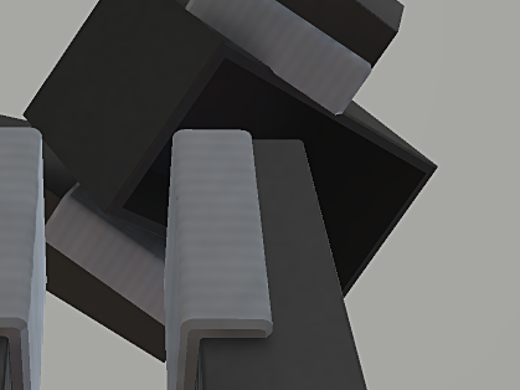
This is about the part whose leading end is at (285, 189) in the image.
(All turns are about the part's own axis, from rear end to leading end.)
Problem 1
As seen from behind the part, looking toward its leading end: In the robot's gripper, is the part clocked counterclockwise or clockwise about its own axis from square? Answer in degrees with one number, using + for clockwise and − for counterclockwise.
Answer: -7
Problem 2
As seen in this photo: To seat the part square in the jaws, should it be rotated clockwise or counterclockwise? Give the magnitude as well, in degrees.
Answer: 7° counterclockwise
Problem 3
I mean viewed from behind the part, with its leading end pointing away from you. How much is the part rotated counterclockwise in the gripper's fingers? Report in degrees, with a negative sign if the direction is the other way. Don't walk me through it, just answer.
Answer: 7
